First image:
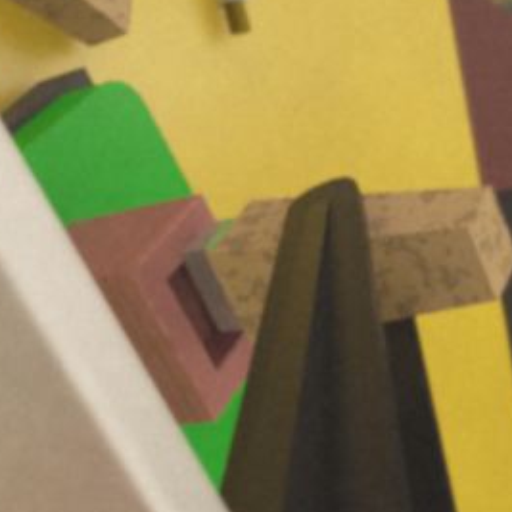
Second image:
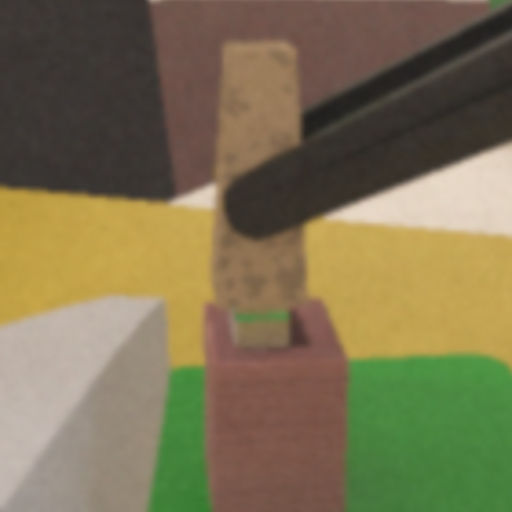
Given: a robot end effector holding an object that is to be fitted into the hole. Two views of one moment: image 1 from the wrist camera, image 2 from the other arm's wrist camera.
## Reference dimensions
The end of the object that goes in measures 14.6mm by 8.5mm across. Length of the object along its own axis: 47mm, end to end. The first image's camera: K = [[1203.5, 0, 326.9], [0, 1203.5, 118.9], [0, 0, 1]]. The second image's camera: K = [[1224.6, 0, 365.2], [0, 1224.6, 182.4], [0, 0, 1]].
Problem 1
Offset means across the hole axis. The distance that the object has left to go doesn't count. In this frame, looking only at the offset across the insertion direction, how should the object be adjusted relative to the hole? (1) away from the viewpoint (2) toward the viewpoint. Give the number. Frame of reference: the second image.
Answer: 1
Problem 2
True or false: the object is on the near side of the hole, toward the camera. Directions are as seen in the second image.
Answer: True
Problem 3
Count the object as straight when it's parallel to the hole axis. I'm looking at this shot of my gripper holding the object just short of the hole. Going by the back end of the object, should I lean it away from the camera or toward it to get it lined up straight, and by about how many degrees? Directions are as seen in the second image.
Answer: Toward the camera, 2.5°
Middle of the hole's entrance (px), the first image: [210, 304]
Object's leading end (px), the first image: [212, 276]
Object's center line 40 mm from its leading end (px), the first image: [445, 248]
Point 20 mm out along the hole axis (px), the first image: [317, 287]
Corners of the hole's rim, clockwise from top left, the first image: [202, 240], [249, 327], [218, 370], [168, 280]
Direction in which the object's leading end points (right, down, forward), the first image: [-0.84, 0.16, 0.52]
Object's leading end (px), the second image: [257, 333]
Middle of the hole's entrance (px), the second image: [272, 328]
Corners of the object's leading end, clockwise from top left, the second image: [229, 320], [276, 318], [287, 347], [236, 349]
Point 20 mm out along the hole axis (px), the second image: [273, 213]
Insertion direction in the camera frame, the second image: [-0.03, 0.96, 0.27]
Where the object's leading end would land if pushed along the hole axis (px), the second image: [257, 336]
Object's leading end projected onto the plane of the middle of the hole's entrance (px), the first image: [209, 277]
